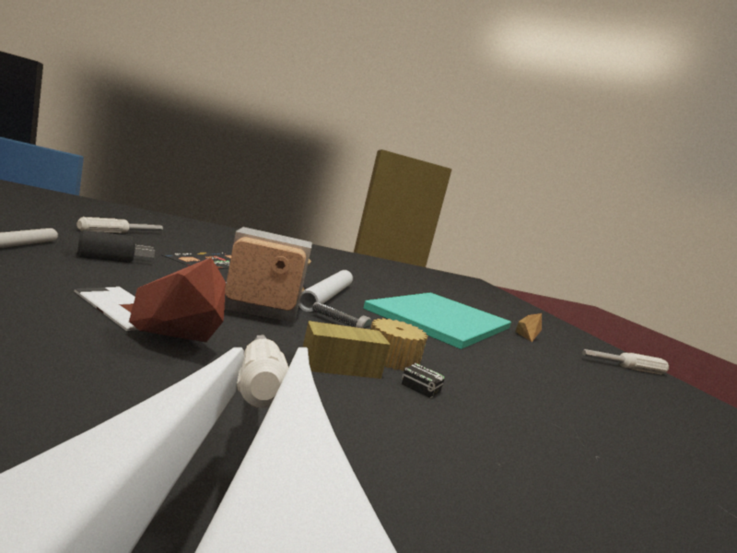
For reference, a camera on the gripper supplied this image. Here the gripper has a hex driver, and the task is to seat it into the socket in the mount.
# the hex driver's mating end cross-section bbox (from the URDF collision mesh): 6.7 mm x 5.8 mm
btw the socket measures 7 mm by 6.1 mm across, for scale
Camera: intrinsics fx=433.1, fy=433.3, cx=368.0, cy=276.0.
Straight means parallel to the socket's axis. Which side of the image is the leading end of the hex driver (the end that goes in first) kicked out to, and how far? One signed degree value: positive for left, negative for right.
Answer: 8°
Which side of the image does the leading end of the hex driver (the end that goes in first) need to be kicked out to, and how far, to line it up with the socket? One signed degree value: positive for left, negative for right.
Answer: -8°
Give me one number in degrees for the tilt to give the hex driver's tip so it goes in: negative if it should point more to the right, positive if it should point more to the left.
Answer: -8°
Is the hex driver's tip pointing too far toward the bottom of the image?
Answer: Yes
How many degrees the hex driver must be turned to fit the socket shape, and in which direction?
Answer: 12° clockwise
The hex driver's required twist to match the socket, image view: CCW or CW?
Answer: CW
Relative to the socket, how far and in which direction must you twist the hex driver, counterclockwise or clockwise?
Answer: Twist it 12° clockwise.
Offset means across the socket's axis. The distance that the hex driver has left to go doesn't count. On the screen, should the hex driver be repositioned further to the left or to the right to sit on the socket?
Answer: It should be repositioned further to the right.
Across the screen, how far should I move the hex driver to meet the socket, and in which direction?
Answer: 3 mm to the right
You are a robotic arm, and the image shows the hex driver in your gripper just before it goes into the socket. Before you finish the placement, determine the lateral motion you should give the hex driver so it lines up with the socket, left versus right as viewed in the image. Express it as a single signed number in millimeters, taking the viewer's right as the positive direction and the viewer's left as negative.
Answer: +3 mm
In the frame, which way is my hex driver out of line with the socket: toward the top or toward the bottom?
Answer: bottom
